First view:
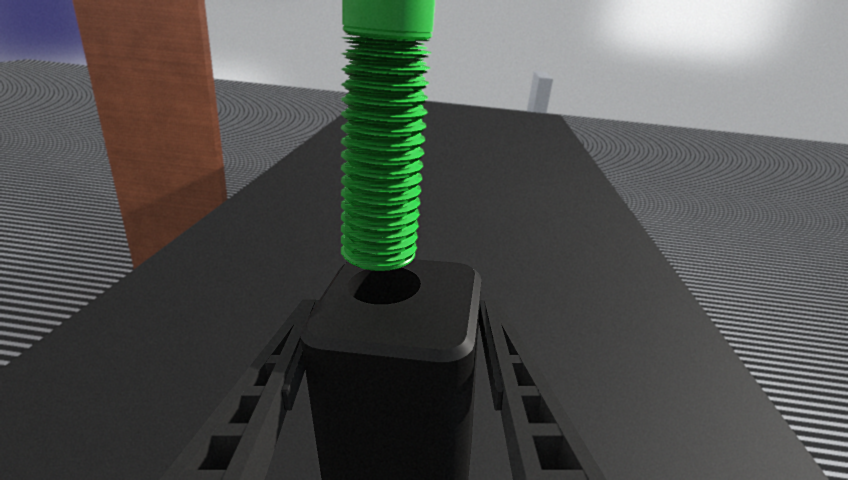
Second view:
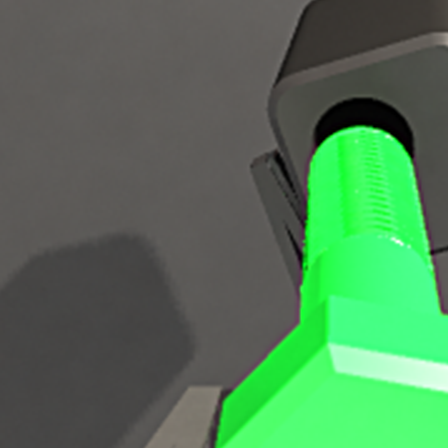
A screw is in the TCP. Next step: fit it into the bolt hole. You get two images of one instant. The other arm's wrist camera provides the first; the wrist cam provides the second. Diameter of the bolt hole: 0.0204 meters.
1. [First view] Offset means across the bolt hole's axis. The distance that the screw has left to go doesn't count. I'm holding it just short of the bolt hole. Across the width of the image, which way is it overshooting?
To the left.

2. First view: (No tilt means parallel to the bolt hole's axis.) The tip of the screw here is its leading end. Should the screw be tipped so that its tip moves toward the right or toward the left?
Its tip should move toward the right.

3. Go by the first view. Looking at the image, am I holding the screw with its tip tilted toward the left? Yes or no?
Yes

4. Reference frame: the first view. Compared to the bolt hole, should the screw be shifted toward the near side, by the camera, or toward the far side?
Toward the far side, 1.7 mm.

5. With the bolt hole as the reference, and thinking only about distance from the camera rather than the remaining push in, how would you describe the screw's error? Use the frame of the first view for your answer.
Closer to the camera than the target
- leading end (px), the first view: (378, 253)
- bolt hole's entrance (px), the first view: (384, 283)
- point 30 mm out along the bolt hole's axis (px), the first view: (379, 181)
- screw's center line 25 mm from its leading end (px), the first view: (382, 162)
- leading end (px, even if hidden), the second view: (360, 176)
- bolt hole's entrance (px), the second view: (363, 147)
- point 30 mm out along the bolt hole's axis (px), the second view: (355, 206)
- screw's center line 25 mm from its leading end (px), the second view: (363, 223)
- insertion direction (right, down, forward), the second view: [0.00, -0.42, 0.91]
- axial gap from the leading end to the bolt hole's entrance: 10.4 mm
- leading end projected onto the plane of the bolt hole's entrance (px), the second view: (363, 156)
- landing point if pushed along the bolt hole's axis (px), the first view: (380, 287)
